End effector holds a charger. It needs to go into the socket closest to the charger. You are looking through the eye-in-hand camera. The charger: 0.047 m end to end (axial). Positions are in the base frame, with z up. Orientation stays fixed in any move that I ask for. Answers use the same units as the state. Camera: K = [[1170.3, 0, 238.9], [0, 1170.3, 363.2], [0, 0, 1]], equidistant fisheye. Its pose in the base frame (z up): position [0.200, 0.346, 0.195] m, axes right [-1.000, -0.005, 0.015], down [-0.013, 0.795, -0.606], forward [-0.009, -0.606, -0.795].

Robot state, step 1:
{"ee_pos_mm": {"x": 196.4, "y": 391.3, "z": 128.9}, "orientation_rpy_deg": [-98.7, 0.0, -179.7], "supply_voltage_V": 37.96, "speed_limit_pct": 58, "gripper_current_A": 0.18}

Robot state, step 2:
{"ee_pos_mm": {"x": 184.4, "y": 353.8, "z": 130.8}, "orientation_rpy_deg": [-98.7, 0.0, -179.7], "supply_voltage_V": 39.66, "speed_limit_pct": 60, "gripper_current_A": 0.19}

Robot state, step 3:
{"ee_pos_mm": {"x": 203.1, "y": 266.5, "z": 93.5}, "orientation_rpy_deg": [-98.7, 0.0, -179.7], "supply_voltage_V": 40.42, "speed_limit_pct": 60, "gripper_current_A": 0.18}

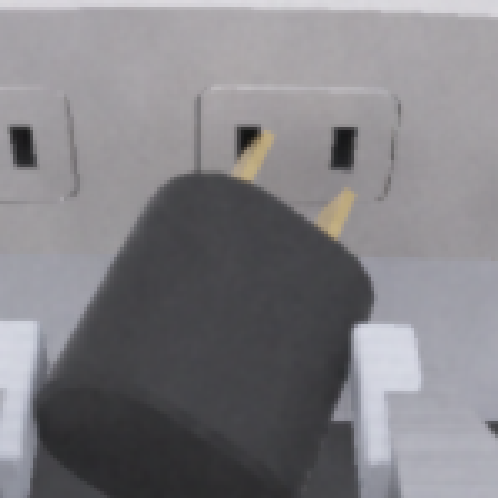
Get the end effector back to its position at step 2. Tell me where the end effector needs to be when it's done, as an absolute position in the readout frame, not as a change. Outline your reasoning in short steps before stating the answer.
Now at {"x": 203.1, "y": 266.5, "z": 93.5}
Move by {"x": -18.7, "y": 87.3, "z": 37.3}
x: 203.1 - 18.7 = 184.4
y: 266.5 + 87.3 = 353.8
z: 93.5 + 37.3 = 130.8
Final answer: {"x": 184.4, "y": 353.8, "z": 130.8}
